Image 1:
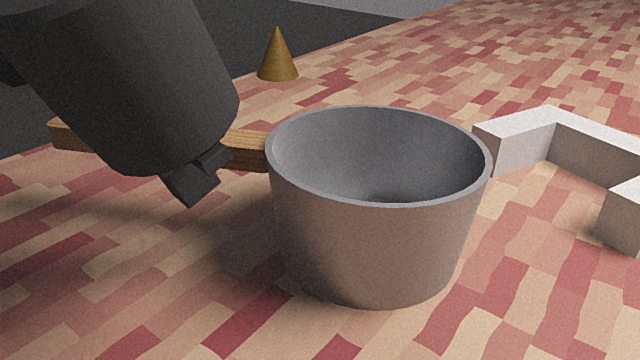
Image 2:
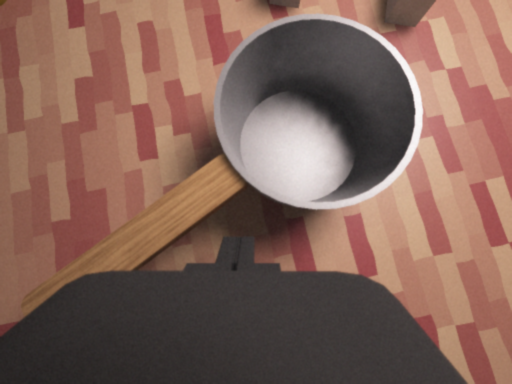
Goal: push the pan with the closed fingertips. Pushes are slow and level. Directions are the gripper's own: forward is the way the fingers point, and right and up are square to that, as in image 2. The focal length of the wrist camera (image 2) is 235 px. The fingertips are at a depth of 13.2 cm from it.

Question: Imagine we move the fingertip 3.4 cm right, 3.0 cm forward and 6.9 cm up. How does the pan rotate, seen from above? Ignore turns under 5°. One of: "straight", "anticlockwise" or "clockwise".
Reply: straight

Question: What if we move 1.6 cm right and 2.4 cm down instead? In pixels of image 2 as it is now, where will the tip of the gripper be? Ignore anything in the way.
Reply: [267, 289]

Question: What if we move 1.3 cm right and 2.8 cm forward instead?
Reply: [262, 231]

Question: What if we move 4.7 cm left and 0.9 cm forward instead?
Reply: [162, 244]

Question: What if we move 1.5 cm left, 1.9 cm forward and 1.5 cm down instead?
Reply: [219, 258]

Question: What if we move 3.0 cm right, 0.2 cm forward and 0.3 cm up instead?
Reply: [292, 246]

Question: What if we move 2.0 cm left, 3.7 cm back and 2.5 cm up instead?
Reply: [177, 242]
